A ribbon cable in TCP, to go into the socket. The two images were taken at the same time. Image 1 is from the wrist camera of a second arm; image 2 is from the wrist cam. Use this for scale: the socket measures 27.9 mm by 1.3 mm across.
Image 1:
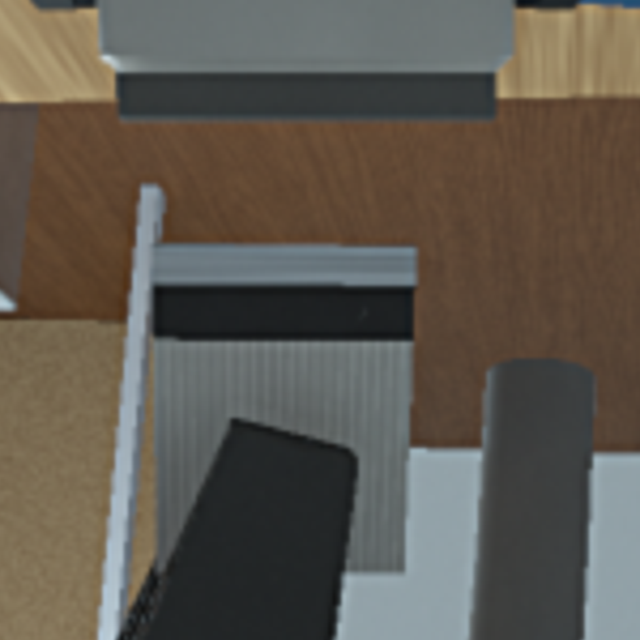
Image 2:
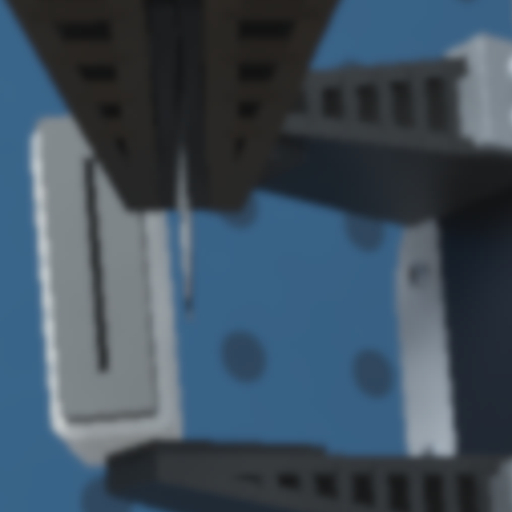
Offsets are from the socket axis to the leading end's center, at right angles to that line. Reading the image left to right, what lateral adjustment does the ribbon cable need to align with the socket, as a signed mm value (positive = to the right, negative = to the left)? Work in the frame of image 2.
-13.2 mm
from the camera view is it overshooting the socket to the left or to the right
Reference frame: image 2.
to the right
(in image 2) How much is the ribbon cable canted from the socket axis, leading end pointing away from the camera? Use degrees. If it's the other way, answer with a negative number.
-1
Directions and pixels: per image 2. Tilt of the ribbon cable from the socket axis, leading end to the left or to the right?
left
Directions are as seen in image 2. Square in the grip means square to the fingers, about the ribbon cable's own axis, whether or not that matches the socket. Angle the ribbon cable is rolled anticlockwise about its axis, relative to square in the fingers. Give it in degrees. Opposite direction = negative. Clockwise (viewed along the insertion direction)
0
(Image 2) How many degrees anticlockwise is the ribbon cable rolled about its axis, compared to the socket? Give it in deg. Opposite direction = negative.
-4
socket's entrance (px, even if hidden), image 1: [307, 113]
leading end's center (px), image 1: [284, 245]
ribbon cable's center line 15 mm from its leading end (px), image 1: [283, 386]
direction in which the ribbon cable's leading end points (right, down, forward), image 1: [0.02, -0.95, -0.31]
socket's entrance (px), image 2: [96, 264]
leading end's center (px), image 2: [188, 210]
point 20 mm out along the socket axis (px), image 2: [76, 217]
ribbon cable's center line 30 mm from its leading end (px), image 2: [182, 111]
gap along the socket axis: 11.6 mm
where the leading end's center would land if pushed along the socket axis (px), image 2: [193, 238]
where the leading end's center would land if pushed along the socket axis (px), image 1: [282, 130]
